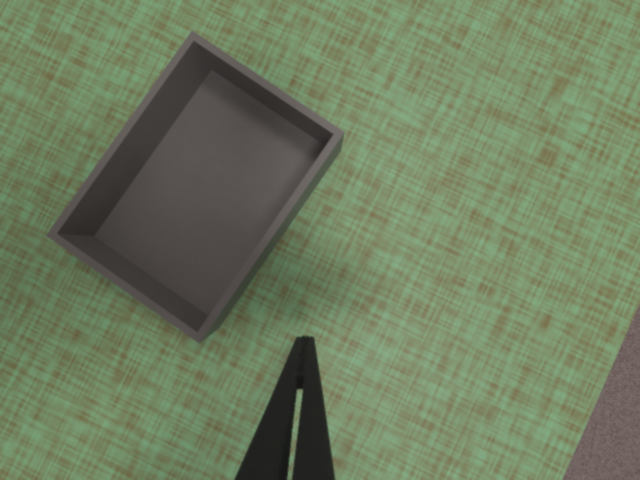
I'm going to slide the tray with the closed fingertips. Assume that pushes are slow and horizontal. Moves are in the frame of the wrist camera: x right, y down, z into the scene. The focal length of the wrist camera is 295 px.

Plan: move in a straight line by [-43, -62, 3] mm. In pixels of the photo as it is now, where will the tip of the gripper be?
[224, 222]

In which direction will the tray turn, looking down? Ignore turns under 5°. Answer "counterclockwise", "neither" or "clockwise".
neither

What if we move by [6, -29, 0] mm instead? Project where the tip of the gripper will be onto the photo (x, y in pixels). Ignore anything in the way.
[317, 285]

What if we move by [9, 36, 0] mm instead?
[322, 409]

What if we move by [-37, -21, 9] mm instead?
[239, 297]

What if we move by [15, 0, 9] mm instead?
[334, 335]
